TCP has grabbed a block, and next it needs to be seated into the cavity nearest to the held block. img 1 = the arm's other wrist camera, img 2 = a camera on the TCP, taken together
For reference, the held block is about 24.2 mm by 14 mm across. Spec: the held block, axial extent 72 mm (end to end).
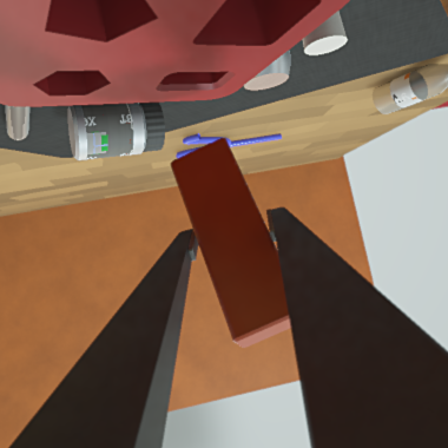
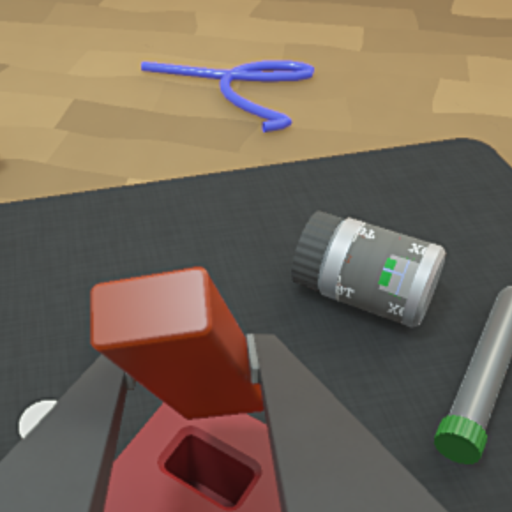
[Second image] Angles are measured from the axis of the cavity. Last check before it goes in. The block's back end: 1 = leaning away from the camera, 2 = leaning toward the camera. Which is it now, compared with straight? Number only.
2
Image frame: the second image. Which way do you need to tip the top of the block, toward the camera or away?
away
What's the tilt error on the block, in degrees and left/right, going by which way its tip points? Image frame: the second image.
12.2° right
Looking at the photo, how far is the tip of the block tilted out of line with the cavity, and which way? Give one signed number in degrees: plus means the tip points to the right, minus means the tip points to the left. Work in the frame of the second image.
12.2°
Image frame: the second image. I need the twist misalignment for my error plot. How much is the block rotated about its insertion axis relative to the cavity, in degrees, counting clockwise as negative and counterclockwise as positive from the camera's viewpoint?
34.8°
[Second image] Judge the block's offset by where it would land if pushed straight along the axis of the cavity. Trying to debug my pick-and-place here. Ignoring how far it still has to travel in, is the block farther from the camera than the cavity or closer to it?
Farther
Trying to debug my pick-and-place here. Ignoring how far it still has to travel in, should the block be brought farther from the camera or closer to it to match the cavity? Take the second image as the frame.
Closer
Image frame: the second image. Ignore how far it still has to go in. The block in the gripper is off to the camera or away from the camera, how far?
Away from the camera, 6.4 mm.
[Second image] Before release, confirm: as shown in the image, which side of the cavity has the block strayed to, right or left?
Right
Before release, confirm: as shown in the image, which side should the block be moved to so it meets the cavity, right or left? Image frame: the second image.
Left
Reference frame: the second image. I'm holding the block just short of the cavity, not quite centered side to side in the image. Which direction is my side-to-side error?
Rightward.
